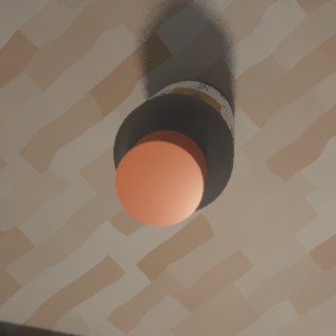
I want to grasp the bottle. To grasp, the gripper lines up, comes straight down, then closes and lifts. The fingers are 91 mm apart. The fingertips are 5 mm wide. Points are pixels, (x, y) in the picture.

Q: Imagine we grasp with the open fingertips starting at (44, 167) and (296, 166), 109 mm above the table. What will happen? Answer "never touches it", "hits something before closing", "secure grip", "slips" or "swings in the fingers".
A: secure grip
